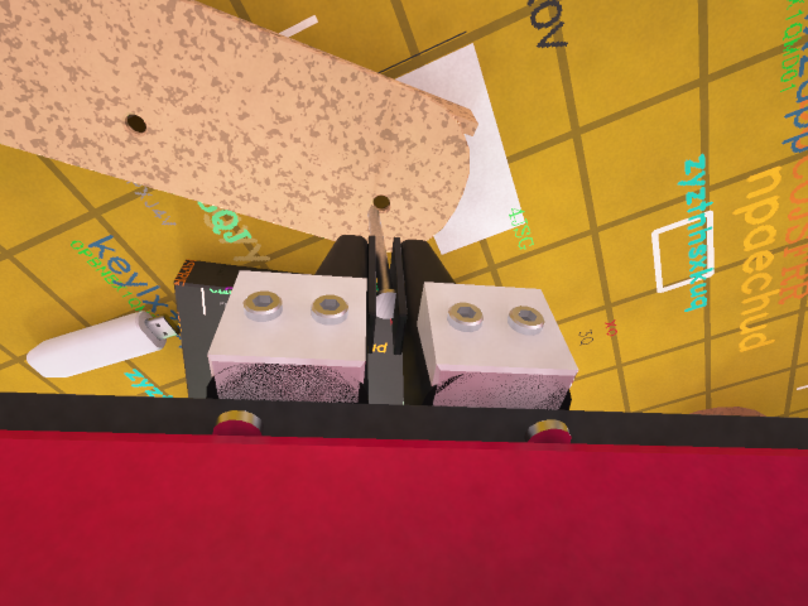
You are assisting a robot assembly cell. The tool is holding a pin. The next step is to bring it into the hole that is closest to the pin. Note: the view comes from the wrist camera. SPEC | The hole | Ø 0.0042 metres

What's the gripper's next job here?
Tilt the pin's tail end 4° left, pivoting on its tip. Shift the pin 2.3 mm right. Then slide it straight in.
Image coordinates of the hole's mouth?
(381, 204)
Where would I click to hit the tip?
(372, 205)
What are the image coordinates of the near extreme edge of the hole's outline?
(381, 196)
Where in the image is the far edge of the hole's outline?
(381, 211)
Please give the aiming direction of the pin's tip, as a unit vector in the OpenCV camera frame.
[-0.13, -0.63, 0.77]
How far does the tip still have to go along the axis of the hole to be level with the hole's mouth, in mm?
1.5 mm
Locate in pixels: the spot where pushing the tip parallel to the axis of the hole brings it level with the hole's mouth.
(372, 202)
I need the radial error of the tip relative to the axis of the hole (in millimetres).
2.3
